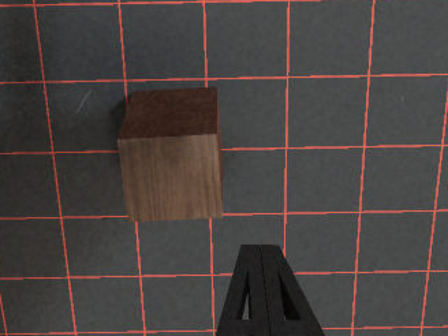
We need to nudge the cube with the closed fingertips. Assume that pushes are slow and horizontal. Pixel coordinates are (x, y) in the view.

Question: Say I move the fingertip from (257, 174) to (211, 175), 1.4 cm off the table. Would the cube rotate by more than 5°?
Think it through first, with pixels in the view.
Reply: In the view, it goes mostly left.
The center of mass is at (175, 150). Projected to the push's height, it's at (176, 143).
The push's line passes below the center of mass.
Pushing left, below the center of mass, turns it clockwise.
Answer: Yes
